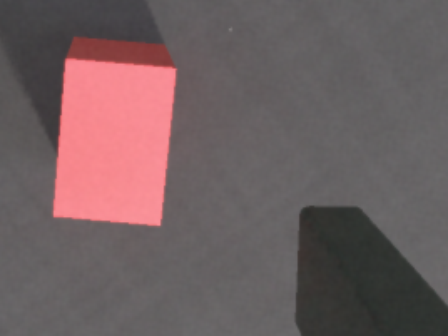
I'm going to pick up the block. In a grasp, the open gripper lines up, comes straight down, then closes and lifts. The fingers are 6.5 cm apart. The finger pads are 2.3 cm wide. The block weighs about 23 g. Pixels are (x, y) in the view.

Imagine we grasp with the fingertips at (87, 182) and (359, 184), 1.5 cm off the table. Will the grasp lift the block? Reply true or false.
false
